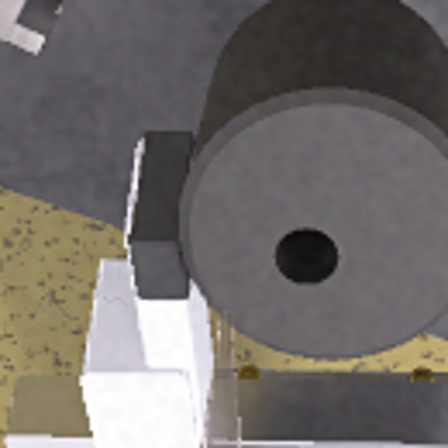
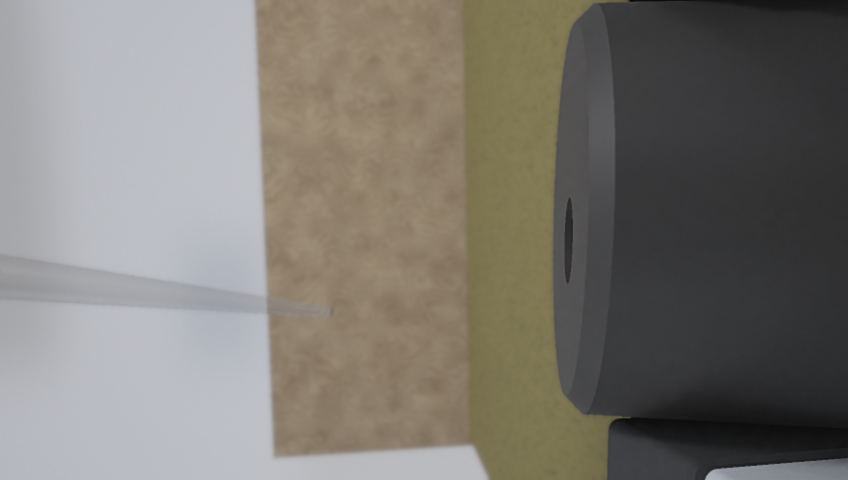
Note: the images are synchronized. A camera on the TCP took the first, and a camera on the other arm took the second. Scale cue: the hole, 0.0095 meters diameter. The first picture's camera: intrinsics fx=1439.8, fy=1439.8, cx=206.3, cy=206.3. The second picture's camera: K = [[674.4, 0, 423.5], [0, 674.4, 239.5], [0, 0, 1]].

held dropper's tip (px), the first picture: (225,314)
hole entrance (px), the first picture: (306,256)
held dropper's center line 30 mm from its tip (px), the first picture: (220,440)
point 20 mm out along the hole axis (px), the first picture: (302,324)
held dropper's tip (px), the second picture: (332,312)
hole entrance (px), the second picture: (568,240)
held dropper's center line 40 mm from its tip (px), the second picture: (40,281)
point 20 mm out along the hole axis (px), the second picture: (388,236)
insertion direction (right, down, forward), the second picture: [0.99, 0.02, -0.12]
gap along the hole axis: 28 mm
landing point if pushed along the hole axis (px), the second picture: (561,320)
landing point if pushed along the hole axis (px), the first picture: (241,221)
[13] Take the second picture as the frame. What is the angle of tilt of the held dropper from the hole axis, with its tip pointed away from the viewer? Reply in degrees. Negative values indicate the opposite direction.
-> -1.6
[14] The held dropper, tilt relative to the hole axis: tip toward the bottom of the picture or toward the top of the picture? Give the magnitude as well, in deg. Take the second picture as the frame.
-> down, 3.8°
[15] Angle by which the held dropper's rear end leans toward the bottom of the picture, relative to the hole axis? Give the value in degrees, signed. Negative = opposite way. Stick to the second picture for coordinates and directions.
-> -3.8
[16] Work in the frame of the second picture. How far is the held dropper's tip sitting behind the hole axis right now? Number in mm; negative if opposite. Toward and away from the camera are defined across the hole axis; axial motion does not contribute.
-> 7
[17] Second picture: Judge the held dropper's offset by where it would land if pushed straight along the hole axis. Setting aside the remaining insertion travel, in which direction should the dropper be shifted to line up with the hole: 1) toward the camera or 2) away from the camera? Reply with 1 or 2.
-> 1
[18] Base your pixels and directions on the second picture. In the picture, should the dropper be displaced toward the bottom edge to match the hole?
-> No
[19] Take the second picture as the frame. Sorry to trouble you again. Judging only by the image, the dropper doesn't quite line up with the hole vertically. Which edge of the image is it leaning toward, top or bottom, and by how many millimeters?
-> Bottom, 9 mm
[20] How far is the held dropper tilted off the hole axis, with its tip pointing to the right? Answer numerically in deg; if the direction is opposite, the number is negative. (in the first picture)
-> -3.4
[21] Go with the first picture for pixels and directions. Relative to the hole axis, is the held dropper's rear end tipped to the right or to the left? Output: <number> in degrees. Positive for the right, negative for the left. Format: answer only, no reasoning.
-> 3.4
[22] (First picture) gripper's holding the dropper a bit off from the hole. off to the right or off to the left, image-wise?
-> to the left
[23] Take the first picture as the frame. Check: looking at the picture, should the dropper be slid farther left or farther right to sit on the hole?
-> Farther right
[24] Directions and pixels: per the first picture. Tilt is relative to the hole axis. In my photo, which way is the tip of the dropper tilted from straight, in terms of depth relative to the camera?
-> Away from the camera
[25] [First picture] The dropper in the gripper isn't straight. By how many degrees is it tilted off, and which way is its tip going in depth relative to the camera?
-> 2.3°, tip away from the camera
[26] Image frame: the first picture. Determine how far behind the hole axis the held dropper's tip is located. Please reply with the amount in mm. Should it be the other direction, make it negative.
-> -5
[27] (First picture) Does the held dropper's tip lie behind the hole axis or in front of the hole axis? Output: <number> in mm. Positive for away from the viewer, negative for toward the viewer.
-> -5
